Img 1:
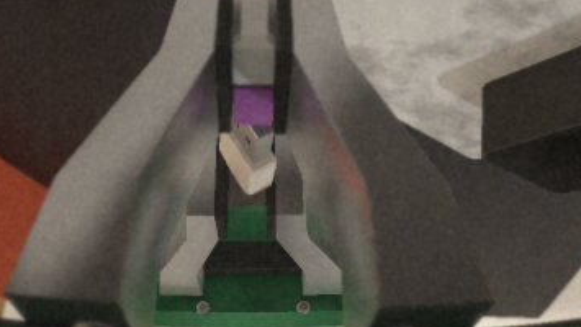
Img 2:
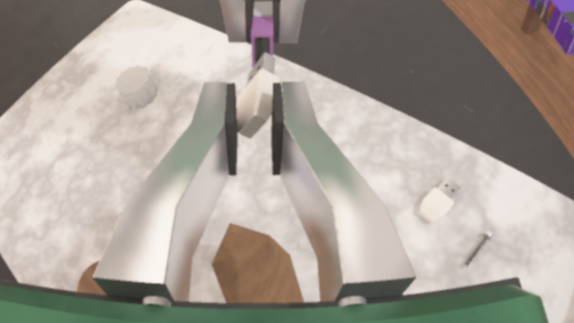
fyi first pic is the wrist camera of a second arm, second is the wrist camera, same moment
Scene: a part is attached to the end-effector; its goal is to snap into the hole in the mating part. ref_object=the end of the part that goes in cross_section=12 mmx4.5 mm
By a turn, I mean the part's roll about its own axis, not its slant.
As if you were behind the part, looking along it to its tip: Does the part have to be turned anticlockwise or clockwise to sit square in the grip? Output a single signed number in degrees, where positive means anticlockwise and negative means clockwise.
30.7

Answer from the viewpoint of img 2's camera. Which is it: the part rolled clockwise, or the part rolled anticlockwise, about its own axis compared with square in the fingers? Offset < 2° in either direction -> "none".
clockwise

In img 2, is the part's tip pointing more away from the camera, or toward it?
away
